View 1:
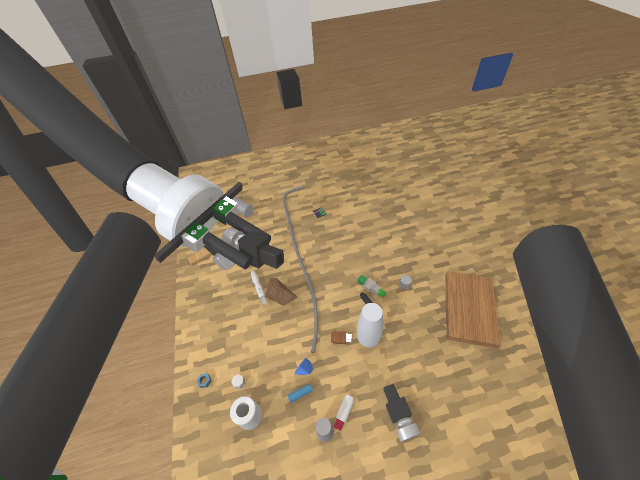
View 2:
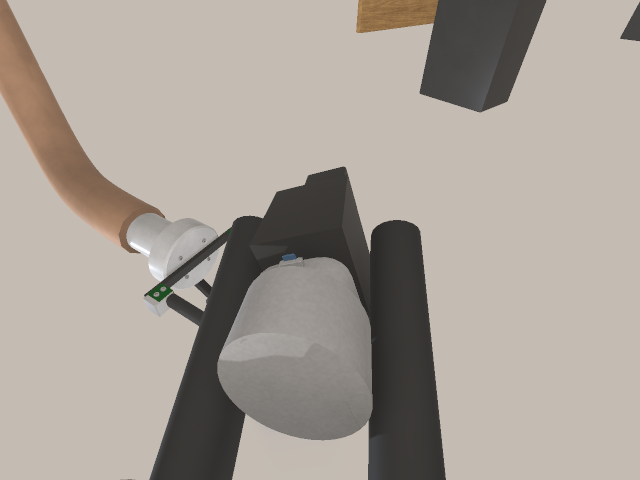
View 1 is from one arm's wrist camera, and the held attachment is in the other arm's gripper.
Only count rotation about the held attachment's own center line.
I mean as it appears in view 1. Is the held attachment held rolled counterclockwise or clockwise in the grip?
clockwise
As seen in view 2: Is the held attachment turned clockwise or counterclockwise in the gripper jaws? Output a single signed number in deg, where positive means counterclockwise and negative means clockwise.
15.3
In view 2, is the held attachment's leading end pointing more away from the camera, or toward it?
away
